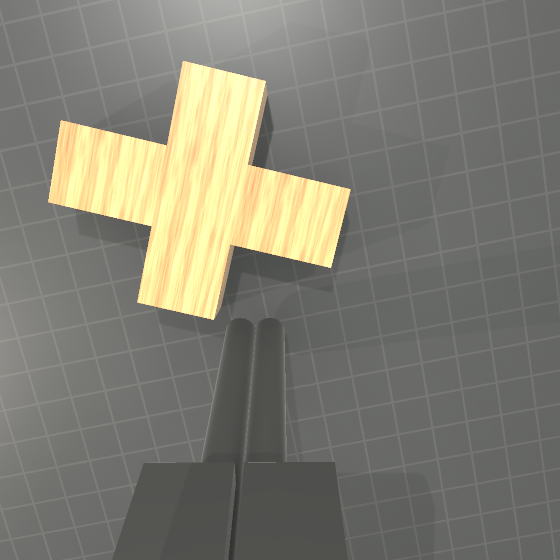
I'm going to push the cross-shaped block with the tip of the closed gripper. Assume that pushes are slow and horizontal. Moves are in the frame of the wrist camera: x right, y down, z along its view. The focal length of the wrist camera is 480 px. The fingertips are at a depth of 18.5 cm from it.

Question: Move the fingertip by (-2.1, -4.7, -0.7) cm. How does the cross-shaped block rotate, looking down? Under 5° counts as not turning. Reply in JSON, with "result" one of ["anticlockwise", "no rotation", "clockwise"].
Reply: {"result": "clockwise"}

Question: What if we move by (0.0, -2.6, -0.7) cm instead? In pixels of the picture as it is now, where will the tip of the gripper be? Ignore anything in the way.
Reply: (254, 276)
